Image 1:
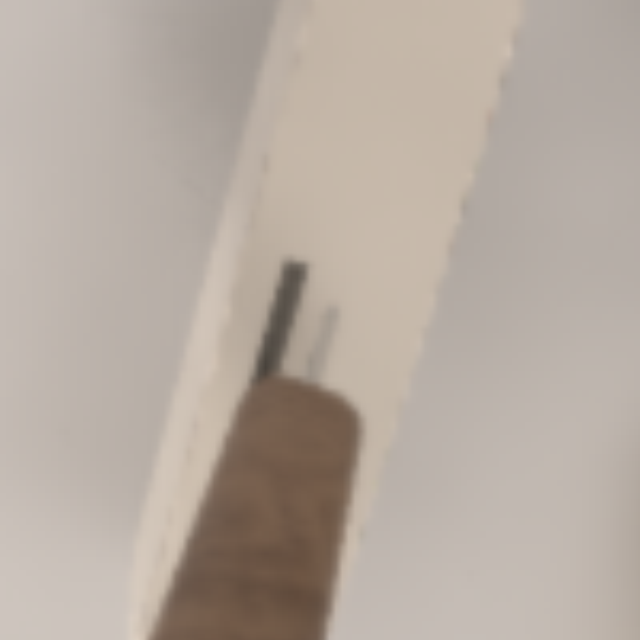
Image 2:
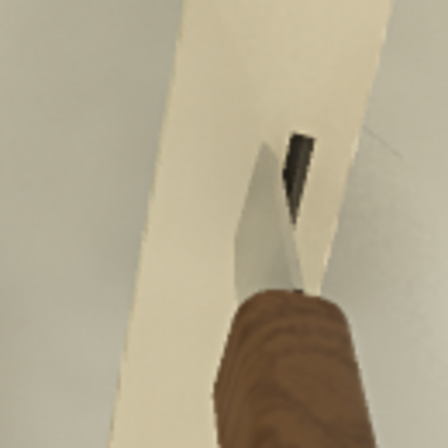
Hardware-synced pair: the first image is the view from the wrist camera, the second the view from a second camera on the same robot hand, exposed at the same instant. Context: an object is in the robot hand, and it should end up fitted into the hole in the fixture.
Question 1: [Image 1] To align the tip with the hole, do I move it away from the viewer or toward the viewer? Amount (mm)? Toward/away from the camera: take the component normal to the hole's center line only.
toward, 3 mm

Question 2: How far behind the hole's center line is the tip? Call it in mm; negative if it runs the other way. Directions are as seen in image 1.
3

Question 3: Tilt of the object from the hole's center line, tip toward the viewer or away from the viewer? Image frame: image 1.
away

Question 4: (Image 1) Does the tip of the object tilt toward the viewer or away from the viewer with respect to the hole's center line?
away

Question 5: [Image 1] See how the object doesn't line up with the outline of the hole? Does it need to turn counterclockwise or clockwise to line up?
counterclockwise

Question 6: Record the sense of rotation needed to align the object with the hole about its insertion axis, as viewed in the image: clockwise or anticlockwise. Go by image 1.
anticlockwise

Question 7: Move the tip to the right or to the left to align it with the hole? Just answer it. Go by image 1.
left

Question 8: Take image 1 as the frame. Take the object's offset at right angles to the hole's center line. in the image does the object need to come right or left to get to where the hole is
left
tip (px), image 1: (316, 352)
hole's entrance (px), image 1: (278, 330)
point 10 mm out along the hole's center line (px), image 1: (281, 356)
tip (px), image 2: (250, 190)
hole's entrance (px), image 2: (288, 202)
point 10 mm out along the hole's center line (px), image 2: (285, 236)
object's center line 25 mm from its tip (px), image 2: (267, 286)
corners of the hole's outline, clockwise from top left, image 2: (291, 132), (315, 137), (284, 269), (261, 263)
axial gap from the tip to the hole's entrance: 1 mm
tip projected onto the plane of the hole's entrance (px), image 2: (251, 185)
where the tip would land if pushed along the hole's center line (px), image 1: (316, 348)
